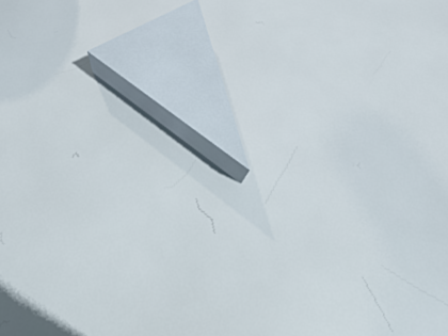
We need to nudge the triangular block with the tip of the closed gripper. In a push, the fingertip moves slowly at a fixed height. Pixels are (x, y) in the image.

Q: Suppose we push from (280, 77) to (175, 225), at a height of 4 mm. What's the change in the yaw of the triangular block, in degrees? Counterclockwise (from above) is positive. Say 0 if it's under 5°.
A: -32
